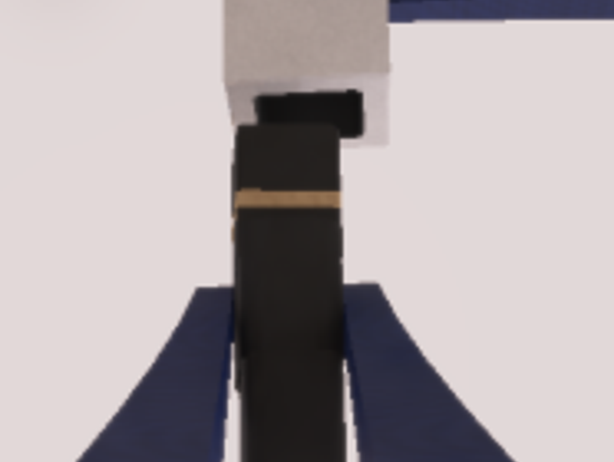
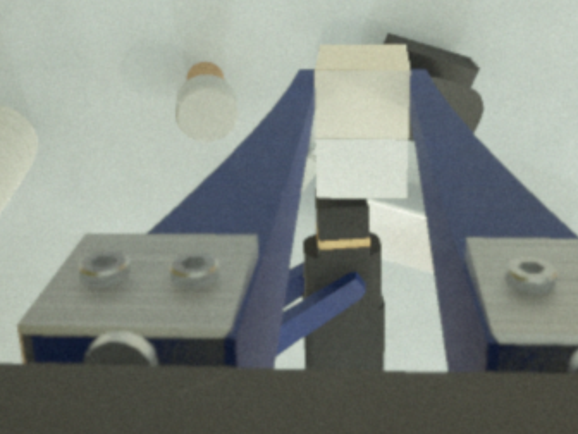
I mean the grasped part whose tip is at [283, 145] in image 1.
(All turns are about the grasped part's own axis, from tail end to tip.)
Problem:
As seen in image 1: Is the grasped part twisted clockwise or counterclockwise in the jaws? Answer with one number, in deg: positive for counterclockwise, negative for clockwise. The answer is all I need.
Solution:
-5.0
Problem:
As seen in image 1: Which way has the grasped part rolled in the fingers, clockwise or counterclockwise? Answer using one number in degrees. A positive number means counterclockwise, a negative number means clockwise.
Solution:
-5.0
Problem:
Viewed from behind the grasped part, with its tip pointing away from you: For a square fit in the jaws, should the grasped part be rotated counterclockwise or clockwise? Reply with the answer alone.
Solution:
Counterclockwise
